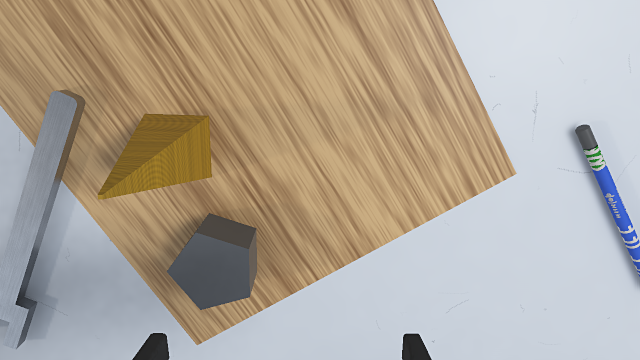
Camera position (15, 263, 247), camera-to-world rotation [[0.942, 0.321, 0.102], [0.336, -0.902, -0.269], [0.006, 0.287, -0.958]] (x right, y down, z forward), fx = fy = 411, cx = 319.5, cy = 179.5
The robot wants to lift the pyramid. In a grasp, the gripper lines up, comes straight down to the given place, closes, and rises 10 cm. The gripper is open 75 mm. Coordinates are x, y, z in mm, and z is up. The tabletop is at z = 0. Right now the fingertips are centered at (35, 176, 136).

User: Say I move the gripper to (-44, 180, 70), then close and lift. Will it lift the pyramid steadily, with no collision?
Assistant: Yes.

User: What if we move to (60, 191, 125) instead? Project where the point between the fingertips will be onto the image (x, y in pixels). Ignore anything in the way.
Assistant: (371, 309)

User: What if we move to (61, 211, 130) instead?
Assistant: (397, 268)
